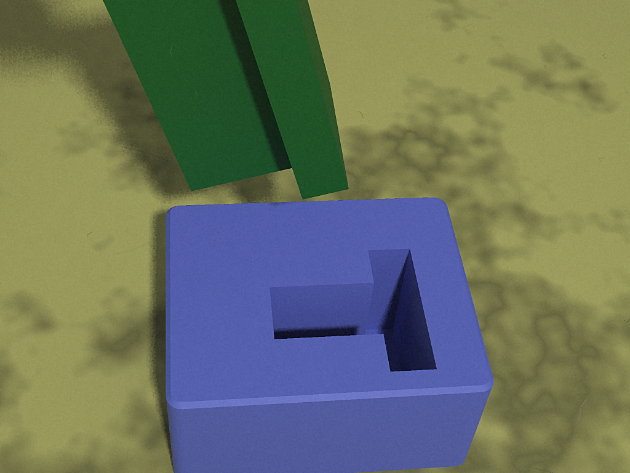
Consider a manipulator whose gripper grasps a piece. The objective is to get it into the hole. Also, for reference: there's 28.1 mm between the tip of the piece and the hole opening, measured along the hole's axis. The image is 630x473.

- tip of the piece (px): [264, 151]
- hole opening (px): [348, 309]
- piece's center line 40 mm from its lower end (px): [219, 27]
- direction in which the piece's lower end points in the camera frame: [0.21, 0.63, 0.75]
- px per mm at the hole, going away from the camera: 3.1
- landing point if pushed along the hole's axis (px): [262, 224]
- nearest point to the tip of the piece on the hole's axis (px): [358, 237]
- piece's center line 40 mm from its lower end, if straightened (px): [268, 22]
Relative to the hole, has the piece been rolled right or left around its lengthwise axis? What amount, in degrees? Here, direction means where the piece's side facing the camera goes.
0°
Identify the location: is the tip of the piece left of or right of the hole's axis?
left
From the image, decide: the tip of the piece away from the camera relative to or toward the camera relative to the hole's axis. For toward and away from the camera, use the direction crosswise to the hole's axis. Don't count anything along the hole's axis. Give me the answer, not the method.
away
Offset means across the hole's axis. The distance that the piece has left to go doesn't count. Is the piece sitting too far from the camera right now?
Yes
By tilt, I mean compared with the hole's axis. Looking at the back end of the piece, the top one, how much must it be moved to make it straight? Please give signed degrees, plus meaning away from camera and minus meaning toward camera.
+2°
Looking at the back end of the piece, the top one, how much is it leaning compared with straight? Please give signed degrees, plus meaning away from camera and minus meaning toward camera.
-2°
